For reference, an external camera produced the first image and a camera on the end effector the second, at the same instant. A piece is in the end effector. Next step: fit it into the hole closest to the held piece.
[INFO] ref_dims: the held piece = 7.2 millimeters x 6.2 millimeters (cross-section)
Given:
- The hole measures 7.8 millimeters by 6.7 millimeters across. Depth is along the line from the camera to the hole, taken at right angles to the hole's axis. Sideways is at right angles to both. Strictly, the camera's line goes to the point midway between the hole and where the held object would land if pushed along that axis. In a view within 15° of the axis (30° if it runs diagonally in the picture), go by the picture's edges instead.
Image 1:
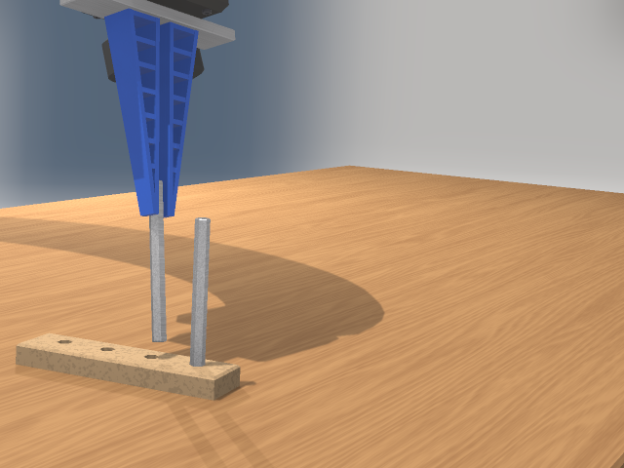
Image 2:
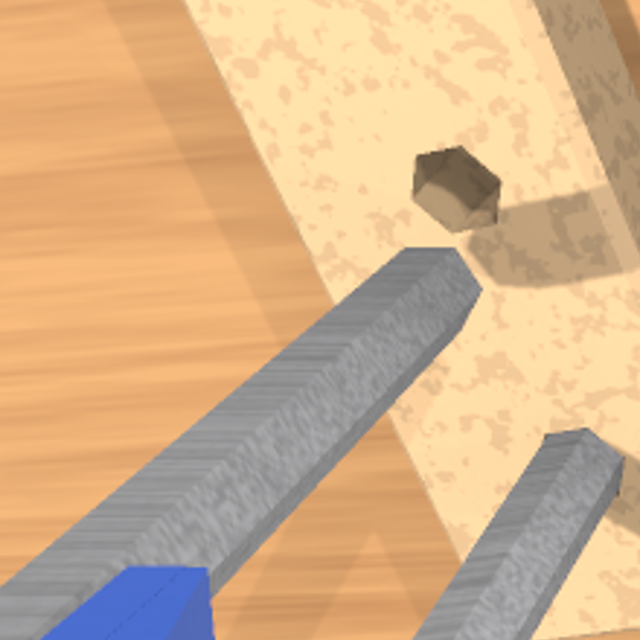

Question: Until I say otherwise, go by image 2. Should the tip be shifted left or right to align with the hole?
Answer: left

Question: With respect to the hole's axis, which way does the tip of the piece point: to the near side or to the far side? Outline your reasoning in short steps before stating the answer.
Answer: If it were straight, the piece would be seen about 39° from end-on
It's seen about 21° from end-on
Its back end leans 39 - 21 = 18° to the near side, so its tip points to the far side
Answer: far side

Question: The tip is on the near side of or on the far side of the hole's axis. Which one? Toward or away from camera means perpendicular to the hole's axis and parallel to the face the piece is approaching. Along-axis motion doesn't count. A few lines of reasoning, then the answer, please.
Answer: Image 2: tip at (434, 287), hole at (456, 190)
Image 1: tip at (159, 341), hole at (151, 356)
Let g be the gap along the axis, d the offset away from image 2's camera, and s the offset to the right in image 2
s ≈ 3.4 mm
In image 2 it looks 6.3 mm out along the axis: 0.6 g + 0.8 d - 0.01 s = 6.3
In image 1 it looks 7.1 mm out along the axis: 0.96 g - 0.27 d + 0.01 s = 7.1
Solving: g = 7.9 mm, d = 2.0 mm
Answer: far side

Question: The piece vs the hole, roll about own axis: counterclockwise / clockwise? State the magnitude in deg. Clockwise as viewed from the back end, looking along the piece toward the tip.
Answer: 16 degrees clockwise

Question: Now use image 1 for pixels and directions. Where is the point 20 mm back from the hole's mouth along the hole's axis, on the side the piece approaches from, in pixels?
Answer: (152, 316)

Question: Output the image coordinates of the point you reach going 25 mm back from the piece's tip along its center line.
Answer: (158, 289)

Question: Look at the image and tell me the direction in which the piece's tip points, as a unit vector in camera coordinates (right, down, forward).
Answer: [0.04, 0.99, -0.14]

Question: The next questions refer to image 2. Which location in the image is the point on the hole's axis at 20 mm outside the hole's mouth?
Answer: (333, 326)

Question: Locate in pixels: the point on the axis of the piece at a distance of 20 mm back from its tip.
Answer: (348, 370)

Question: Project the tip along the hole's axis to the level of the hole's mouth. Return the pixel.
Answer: (478, 236)

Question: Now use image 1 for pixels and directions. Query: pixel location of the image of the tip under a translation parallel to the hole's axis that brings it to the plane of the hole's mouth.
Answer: (158, 357)

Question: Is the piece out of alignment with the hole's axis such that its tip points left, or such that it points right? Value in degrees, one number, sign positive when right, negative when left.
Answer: 3
